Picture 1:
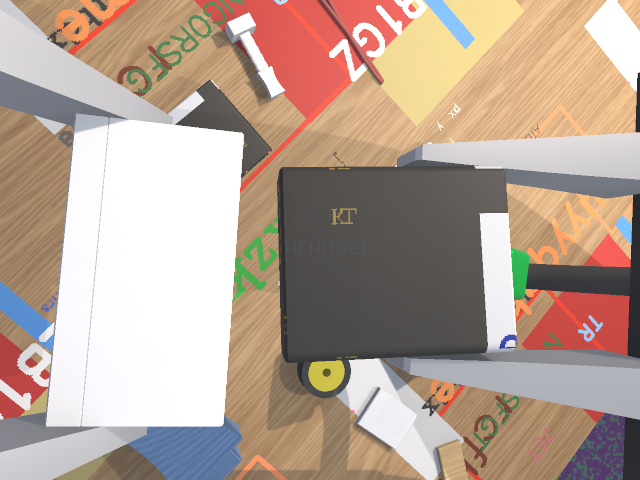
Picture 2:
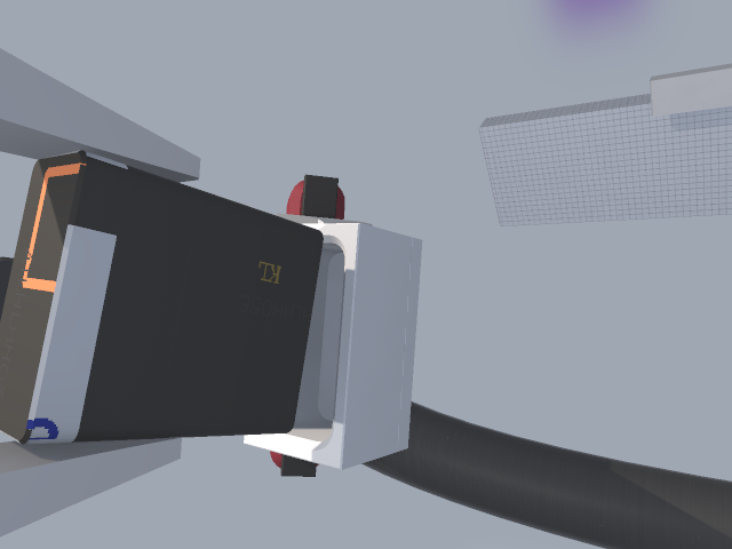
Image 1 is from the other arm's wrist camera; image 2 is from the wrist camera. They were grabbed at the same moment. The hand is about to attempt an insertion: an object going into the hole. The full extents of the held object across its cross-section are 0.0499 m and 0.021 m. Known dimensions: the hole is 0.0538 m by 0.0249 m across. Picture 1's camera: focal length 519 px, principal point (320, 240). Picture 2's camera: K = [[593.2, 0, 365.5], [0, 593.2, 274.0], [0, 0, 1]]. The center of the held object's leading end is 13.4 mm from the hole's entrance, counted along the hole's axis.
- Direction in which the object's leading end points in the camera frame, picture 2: [0.62, 0.17, 0.76]
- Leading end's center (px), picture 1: (280, 265)
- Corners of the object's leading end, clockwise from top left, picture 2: (271, 232), (324, 232), (293, 432), (240, 415)
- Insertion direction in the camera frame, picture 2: [0.55, 0.08, 0.83]
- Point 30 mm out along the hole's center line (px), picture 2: (215, 339)

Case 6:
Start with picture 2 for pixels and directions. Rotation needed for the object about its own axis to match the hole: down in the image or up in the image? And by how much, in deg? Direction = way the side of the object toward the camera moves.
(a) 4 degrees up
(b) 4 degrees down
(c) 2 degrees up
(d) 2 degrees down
c
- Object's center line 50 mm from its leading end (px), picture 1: (459, 259)
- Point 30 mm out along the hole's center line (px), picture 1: (344, 282)

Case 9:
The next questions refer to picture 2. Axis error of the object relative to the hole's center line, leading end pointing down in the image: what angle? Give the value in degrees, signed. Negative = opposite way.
6
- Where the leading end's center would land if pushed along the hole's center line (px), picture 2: (314, 326)

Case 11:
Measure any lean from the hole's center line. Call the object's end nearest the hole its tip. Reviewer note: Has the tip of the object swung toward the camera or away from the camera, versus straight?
The tip has swung 5° toward the camera.

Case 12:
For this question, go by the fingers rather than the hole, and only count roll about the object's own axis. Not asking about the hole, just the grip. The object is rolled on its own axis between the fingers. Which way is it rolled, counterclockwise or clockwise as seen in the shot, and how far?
Clockwise, 3°
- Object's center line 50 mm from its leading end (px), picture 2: (87, 298)
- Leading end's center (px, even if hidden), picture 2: (281, 326)
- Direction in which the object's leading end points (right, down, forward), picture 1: [-0.99, 0.02, -0.12]
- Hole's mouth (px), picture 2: (298, 338)
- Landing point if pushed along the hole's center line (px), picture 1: (230, 261)

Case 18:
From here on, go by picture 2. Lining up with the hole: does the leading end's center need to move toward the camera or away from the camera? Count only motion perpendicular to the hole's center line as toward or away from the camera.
Away

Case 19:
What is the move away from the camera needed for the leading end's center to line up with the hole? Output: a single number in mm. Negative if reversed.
5.8
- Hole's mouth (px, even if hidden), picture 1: (230, 276)

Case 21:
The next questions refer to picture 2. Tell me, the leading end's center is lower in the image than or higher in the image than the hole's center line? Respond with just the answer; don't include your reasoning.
Higher

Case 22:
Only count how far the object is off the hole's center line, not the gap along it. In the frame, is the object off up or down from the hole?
up

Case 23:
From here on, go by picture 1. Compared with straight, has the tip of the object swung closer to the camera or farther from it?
farther

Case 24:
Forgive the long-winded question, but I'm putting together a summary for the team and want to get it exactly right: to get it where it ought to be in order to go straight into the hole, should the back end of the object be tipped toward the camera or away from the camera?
Away

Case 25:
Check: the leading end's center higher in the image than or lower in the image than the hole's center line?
Higher

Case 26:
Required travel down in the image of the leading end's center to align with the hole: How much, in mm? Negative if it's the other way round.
3.7

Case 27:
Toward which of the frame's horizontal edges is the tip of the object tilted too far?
Toward the bottom edge

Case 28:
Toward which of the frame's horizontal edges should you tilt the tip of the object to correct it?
Toward the top edge
